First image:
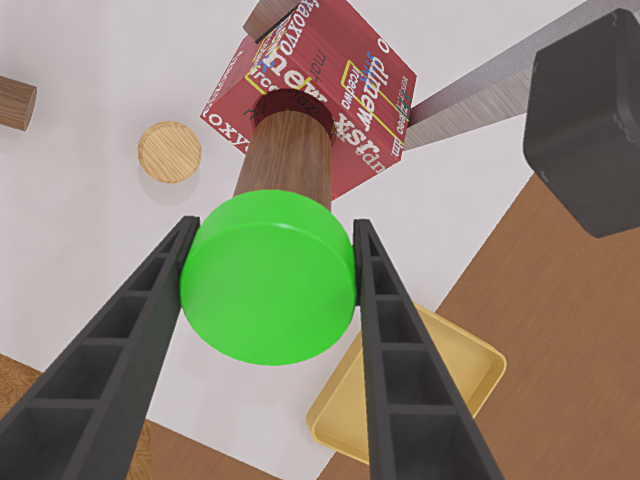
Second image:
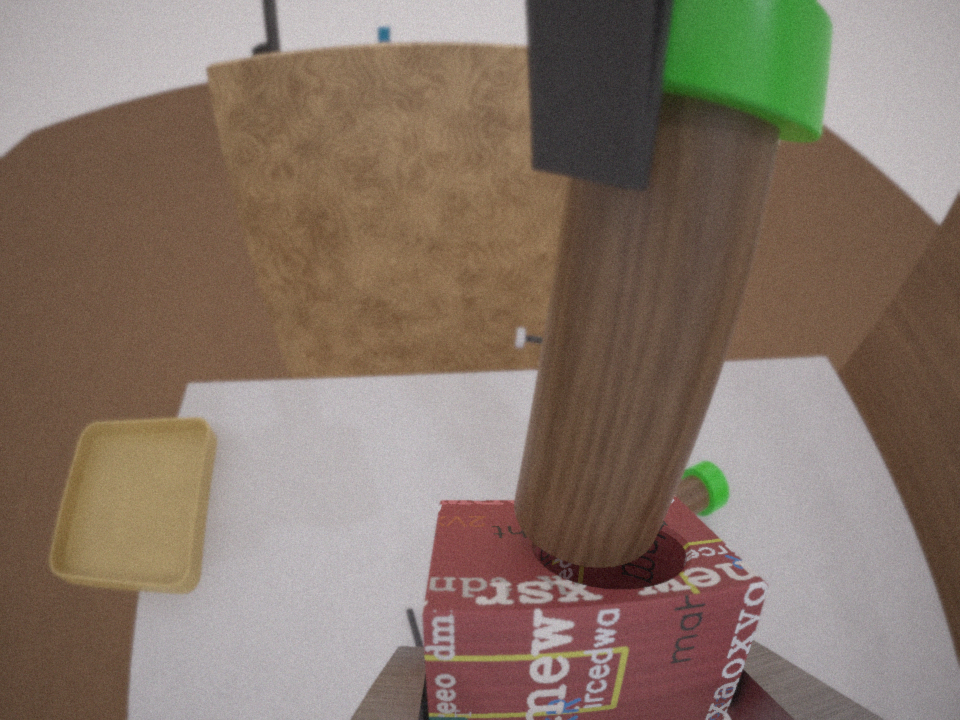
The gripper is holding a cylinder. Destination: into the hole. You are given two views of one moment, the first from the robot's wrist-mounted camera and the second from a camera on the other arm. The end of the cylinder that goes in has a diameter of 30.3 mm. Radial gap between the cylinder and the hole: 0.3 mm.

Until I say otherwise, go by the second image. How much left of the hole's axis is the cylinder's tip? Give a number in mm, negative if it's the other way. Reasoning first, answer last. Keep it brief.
Tip at [587, 510], hole at [612, 546]
Gap along the axis ≈ 6.3 mm
Pushed straight in, it lands at [585, 538]
Its miss has a component of 28.2 px left
Scale that way ≈ 4.85 px/mm
Offset = 28.2 / 4.85 = 5.8 mm
Answer: +5.8

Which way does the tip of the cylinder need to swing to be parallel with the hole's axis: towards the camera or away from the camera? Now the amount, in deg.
towards, 19°

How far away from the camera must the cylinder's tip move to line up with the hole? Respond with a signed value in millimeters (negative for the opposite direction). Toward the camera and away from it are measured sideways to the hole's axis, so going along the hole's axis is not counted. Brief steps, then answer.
The second image: tip at [587, 510], hole at [612, 546]
The first image: tip at [290, 150], hole at [293, 125]
Let g be the gap along the axis, d the offset away from the second image's camera, and s the offset to the right in the second image
s ≈ -5.8 mm
In the second image it looks 6.9 mm out along the axis: 0.89 g + 0.46 d + 0.02 s = 6.9
In the first image it looks 2.3 mm across the axis (right is positive): -0.67 d - 0.74 s = 2.3
Solving: g = 6.3 mm, d = 3.0 mm
Answer: -3.0

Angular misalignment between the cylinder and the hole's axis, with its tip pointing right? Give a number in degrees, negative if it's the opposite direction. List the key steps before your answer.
Tip at [587, 510]
50 mm back along its center line: [651, 270]
If it were straight, that would be at [597, 258]
The difference has a component of 51.7 px right
At about 5.75 px/mm, that's 51.7 / 5.75 = 9.0 mm
Its rear end leans asin(9.0 / 50) = 10° that way, so its tip points left
Answer: -10
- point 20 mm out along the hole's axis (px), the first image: [279, 161]
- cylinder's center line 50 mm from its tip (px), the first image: [280, 215]
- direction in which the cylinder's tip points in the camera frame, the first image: [0.01, -0.51, 0.86]
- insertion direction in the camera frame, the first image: [0.20, -0.73, 0.65]
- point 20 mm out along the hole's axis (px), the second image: [621, 452]
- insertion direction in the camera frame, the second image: [-0.01, 0.99, 0.11]
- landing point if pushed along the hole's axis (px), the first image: [294, 139]
